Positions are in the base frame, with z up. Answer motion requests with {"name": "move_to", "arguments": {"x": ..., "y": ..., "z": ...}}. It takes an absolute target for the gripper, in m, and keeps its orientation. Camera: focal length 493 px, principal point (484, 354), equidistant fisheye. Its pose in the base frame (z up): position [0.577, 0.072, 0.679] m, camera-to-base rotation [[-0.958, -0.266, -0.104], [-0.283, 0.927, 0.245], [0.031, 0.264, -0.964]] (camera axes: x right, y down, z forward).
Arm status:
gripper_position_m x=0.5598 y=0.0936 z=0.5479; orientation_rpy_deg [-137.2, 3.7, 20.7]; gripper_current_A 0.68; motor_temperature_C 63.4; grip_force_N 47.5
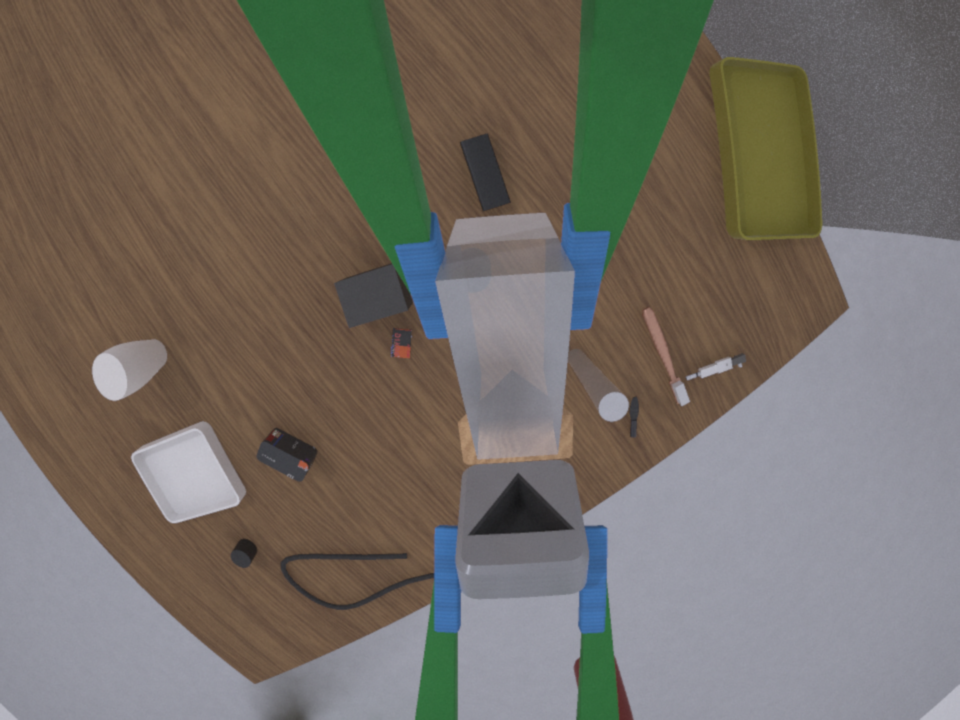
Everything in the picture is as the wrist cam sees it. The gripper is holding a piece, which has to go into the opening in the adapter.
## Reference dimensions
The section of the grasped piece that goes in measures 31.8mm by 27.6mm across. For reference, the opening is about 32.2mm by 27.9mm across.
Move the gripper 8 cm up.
{"name": "move_to", "arguments": {"x": 0.5598, "y": 0.0936, "z": 0.6279}}
